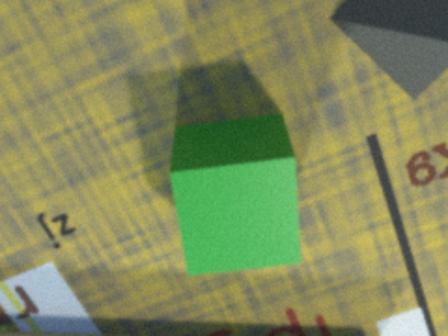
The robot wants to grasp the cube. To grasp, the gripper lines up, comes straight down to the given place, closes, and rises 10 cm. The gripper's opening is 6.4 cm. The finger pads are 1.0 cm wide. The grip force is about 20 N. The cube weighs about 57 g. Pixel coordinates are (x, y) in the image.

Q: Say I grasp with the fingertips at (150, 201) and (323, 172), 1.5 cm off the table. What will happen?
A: It's held firmly, and lifts cleanly.
